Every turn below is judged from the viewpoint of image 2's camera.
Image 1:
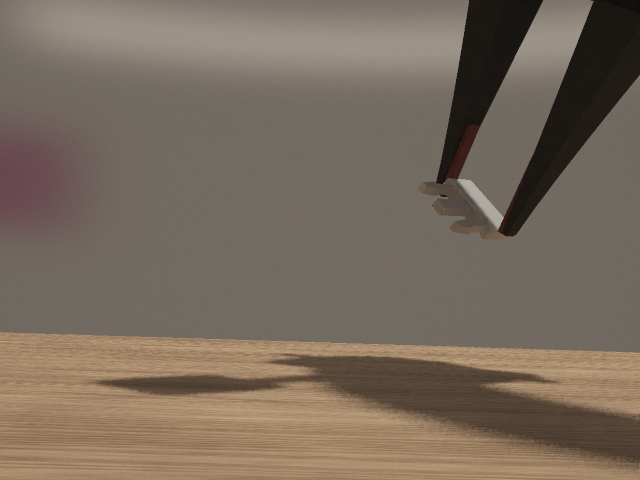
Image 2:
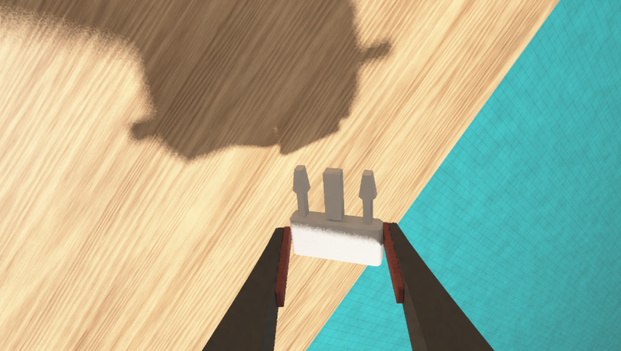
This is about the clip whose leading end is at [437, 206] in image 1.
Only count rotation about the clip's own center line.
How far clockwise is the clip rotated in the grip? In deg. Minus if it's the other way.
17

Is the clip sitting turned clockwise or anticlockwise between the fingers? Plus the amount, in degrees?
clockwise, 17 degrees

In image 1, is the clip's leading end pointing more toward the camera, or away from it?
toward
